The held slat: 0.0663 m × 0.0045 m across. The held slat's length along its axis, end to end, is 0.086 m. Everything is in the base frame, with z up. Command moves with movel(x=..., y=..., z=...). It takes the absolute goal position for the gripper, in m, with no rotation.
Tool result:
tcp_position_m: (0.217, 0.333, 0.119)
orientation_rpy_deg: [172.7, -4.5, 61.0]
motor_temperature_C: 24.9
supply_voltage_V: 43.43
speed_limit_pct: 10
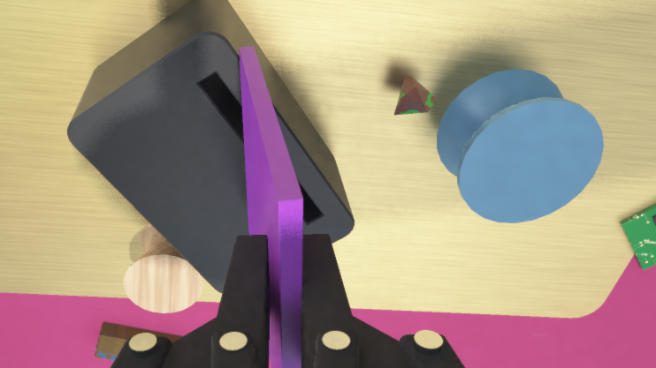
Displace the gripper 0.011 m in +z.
movel(x=0.217, y=0.333, z=0.130)
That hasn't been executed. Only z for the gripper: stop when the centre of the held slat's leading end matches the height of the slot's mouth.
movel(x=0.217, y=0.333, z=0.112)
